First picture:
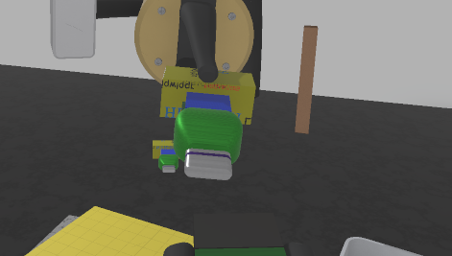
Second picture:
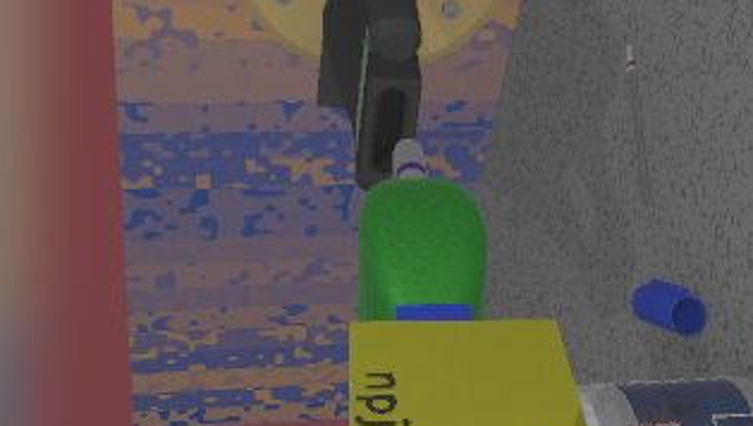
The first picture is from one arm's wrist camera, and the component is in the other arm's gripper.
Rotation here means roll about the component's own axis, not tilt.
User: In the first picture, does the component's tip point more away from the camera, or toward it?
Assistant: toward

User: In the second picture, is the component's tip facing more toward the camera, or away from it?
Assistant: away

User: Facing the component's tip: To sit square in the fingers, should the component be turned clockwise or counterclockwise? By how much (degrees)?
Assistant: 0°
